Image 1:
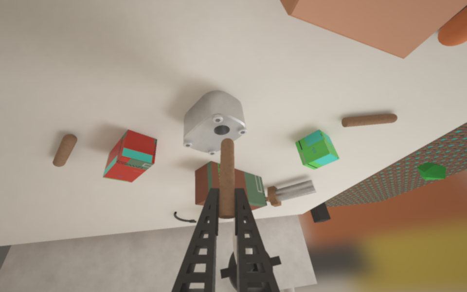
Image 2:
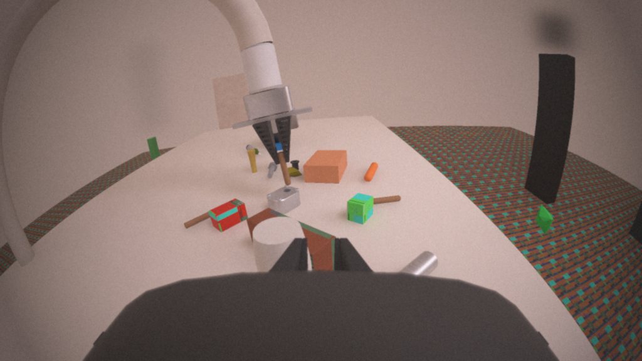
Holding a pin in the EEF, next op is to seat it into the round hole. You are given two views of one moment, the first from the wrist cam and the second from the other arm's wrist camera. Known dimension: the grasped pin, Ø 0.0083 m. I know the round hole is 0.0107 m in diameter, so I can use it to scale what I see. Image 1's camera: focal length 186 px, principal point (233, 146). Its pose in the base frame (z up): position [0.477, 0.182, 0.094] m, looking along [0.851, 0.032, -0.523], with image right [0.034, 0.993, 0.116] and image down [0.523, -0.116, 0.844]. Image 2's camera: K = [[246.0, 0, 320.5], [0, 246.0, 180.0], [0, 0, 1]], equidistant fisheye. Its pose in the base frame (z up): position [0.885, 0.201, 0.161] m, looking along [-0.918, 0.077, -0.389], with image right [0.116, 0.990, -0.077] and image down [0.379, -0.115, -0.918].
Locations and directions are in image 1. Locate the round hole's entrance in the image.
(221, 130)
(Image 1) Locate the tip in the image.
(227, 139)
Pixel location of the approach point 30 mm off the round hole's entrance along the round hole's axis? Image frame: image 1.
(226, 172)
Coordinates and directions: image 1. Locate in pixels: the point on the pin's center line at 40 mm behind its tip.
(226, 202)
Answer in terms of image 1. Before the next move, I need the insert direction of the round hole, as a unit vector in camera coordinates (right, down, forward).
[-0.12, -0.84, 0.52]
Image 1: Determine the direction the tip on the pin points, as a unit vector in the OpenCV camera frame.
[-0.01, -0.84, 0.54]
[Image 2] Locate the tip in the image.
(288, 185)
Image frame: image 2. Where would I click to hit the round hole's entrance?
(287, 190)
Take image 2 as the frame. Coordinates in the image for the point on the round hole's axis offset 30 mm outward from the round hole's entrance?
(284, 170)
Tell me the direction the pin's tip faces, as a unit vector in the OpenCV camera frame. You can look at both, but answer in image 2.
[0.18, 0.91, 0.37]
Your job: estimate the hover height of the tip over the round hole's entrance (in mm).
7.7 mm
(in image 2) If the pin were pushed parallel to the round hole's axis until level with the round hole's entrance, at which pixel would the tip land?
(289, 190)
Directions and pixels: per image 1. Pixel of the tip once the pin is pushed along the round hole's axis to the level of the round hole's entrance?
(226, 129)
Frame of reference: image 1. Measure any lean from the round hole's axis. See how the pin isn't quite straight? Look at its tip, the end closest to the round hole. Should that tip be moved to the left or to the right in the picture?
Left
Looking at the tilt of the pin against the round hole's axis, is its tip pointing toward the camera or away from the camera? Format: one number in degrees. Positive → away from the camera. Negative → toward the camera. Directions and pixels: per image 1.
1
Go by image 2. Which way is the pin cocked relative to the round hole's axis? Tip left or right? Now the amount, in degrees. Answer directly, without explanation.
right, 6°
